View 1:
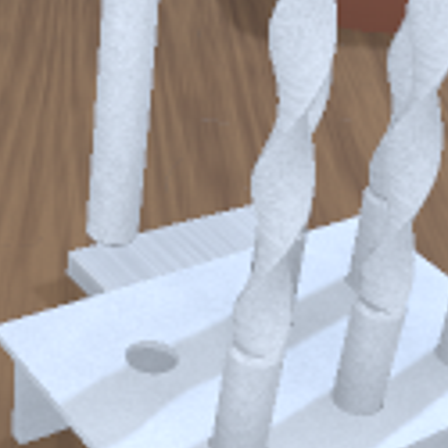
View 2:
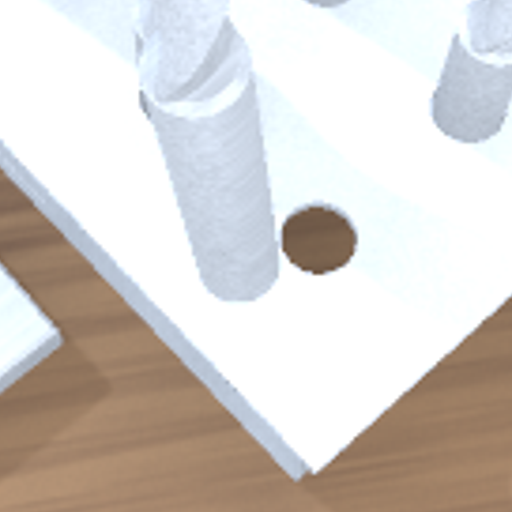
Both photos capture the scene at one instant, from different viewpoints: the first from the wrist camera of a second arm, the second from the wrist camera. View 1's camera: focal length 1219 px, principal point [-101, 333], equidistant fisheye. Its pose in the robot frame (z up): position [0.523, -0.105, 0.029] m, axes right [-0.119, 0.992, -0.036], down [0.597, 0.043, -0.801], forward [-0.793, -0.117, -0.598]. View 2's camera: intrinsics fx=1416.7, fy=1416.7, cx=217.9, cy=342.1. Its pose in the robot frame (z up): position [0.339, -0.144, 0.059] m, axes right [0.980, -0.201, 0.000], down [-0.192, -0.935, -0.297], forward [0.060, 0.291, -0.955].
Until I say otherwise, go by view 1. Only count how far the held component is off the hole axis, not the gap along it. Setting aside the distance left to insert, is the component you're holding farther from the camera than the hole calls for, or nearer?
Farther
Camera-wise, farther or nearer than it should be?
Farther
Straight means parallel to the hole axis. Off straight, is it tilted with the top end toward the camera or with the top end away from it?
Top away
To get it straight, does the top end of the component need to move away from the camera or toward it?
Toward
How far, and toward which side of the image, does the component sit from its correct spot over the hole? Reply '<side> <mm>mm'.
left 8.5mm
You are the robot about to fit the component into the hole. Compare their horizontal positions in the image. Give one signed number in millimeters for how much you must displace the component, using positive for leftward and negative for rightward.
-8.5 mm
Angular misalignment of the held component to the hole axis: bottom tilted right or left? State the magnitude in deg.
left, 1°
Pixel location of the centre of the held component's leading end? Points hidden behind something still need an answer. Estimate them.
[111, 237]
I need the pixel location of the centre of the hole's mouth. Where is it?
[151, 356]
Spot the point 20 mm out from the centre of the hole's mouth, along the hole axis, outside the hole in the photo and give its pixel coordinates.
[162, 255]
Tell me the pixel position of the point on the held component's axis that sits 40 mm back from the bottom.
[130, 4]
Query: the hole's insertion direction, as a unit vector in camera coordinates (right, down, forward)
[0.04, 0.80, 0.60]
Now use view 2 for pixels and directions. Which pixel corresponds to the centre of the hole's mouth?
[318, 237]
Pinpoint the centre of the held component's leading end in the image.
[239, 267]
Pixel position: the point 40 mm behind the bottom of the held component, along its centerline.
[198, 84]
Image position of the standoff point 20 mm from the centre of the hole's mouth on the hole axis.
[331, 166]
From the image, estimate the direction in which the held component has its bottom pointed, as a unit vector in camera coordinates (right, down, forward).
[0.09, 0.30, 0.95]
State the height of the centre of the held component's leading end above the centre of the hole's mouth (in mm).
16.0 mm
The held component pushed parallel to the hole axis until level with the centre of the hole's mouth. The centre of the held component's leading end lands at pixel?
[237, 316]
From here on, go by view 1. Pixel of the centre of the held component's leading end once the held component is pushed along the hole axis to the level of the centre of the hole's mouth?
[105, 315]
